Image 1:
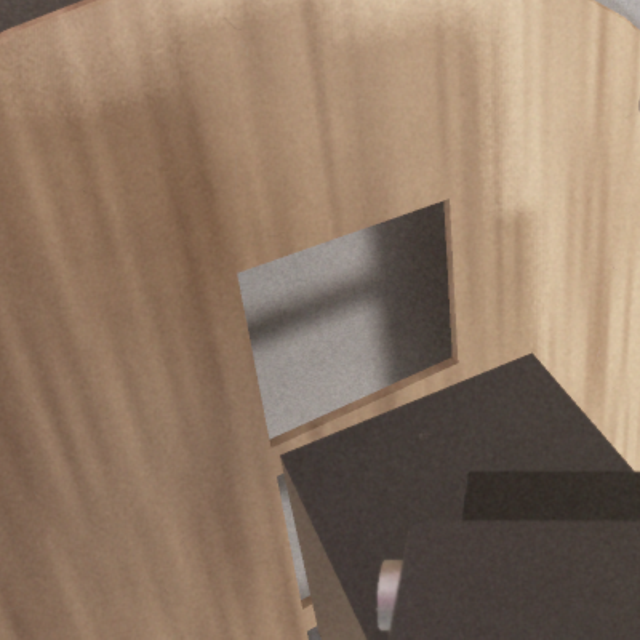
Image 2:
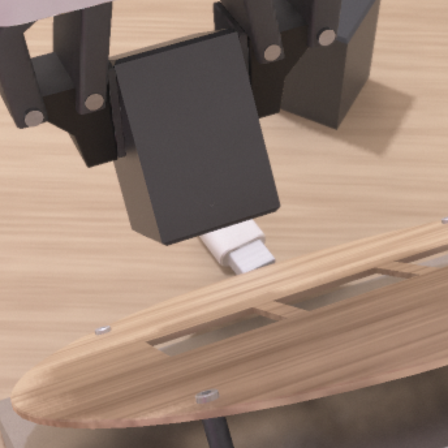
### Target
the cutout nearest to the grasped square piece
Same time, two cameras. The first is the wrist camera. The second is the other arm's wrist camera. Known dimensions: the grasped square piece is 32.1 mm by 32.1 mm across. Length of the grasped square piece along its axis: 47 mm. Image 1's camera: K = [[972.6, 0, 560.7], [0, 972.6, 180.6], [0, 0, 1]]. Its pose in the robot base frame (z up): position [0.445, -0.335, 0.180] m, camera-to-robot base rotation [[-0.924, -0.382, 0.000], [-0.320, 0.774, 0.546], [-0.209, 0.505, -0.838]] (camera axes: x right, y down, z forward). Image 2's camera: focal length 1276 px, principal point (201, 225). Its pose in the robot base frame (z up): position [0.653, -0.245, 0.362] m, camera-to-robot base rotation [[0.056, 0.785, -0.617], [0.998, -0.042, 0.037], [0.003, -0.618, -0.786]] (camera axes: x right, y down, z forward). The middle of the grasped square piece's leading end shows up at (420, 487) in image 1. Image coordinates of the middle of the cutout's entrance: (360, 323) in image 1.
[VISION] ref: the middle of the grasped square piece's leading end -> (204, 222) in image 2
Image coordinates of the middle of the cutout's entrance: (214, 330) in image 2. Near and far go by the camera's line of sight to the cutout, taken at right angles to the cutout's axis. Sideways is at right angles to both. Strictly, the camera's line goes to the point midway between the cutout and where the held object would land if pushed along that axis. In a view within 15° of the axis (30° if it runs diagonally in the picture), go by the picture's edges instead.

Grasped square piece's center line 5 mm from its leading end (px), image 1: (437, 514)
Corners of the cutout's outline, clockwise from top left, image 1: (237, 273), (449, 198), (458, 363), (271, 448)
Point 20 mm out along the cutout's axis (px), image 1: (427, 401)
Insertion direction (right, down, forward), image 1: [-0.59, -0.43, 0.68]
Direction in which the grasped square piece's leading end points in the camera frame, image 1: [-0.52, -0.45, 0.73]
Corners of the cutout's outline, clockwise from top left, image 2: (145, 342), (252, 307), (288, 318), (170, 356)
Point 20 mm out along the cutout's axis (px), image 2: (193, 259)
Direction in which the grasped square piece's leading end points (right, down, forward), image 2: [0.25, 0.95, 0.18]
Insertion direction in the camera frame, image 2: [0.27, 0.96, 0.09]
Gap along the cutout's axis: 29.1 mm
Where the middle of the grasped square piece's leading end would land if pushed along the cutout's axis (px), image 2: (234, 328)
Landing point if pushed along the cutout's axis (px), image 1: (323, 361)
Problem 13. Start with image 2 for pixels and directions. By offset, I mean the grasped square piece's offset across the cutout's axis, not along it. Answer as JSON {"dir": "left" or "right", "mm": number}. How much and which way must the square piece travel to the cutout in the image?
{"dir": "left", "mm": 5.4}
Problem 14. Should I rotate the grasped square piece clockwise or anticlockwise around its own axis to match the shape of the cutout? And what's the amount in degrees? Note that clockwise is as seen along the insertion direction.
Clockwise, 1°
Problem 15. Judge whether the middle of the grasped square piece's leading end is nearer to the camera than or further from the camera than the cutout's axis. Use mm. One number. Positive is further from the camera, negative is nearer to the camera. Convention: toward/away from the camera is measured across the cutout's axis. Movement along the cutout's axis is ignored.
-5.3
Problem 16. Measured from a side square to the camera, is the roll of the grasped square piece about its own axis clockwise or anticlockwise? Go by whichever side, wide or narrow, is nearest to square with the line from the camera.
Anticlockwise
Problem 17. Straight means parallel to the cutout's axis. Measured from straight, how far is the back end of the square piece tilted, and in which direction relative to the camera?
5°, toward the camera
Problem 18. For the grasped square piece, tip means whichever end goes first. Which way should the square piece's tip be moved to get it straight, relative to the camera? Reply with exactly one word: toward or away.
toward
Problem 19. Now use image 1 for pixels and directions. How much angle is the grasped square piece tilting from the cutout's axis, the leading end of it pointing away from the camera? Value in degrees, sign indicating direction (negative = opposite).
2
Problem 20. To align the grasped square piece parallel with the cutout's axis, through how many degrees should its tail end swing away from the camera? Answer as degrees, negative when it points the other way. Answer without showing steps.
2
